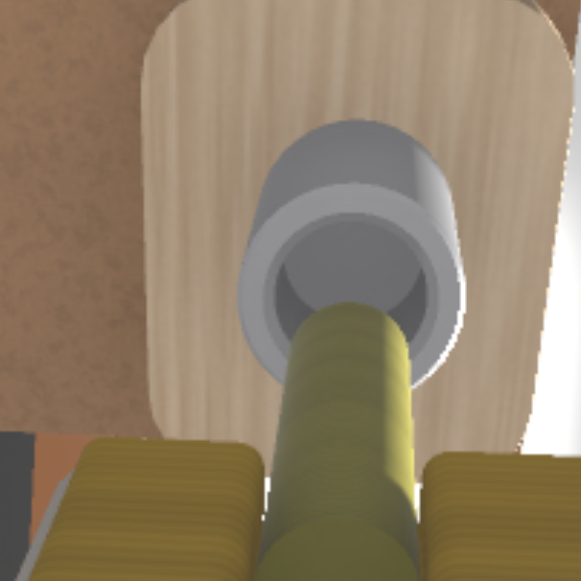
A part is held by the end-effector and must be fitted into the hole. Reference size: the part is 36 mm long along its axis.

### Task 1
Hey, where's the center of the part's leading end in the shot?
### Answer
(348, 361)

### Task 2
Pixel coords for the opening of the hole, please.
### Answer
(350, 301)

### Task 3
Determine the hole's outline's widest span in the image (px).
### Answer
154

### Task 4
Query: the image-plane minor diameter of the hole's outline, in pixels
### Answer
150

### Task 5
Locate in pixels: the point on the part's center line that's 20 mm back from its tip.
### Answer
(342, 471)

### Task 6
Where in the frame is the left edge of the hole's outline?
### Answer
(273, 299)

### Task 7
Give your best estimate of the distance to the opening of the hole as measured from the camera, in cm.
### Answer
11.6 cm

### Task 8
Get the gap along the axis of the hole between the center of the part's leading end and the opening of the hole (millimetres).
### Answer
4

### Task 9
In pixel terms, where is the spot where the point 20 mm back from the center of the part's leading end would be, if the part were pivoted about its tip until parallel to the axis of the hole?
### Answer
(342, 471)

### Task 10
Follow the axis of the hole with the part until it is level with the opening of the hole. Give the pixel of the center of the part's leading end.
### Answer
(349, 342)

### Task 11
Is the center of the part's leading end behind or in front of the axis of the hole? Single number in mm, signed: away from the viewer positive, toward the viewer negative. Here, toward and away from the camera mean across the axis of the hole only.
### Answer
3

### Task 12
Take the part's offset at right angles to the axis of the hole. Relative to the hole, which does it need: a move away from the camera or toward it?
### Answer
toward

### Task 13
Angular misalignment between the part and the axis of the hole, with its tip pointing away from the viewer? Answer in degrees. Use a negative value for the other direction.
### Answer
0
